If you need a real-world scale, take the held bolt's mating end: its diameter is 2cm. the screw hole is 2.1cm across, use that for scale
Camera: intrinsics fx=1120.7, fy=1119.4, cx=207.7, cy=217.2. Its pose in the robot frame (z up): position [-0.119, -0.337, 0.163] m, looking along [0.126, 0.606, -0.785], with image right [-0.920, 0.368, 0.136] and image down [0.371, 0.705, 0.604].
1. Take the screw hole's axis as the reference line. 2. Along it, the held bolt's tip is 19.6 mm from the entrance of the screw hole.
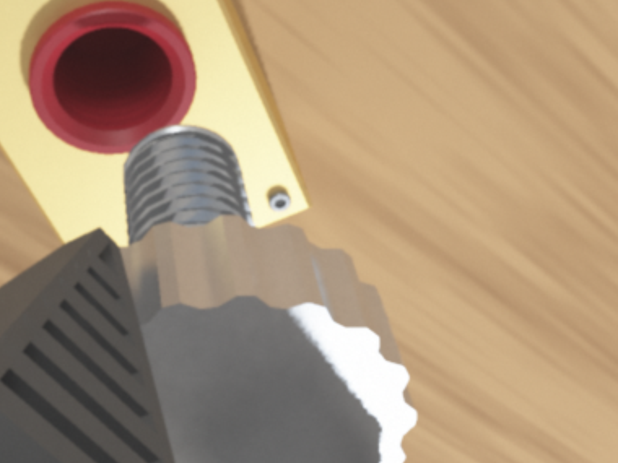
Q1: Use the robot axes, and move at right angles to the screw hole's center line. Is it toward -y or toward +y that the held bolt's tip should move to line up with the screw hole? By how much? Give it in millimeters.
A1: 8.6 mm -y
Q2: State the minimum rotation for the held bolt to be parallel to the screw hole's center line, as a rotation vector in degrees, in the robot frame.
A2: [-1, -2, 0]
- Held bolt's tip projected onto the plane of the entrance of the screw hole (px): (168, 109)
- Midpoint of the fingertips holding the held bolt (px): (208, 363)
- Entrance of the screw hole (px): (113, 86)
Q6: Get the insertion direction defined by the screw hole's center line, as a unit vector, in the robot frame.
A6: [0.00, 0.00, -1.00]
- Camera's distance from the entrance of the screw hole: 19.7 cm
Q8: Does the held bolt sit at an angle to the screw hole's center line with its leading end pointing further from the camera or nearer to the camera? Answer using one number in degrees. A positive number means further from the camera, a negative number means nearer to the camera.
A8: 0.3
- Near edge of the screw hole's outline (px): (103, 33)
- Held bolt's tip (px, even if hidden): (181, 172)
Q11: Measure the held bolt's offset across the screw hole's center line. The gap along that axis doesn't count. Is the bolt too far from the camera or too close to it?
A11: Too far from the camera, by 6.4 mm.
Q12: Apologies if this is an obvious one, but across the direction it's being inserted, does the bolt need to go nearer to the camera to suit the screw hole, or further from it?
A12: nearer
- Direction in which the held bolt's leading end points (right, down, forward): [-0.11, -0.60, 0.79]
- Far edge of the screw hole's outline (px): (123, 136)
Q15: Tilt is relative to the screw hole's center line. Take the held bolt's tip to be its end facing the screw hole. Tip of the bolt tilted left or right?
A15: Right
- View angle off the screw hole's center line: 30.8 degrees
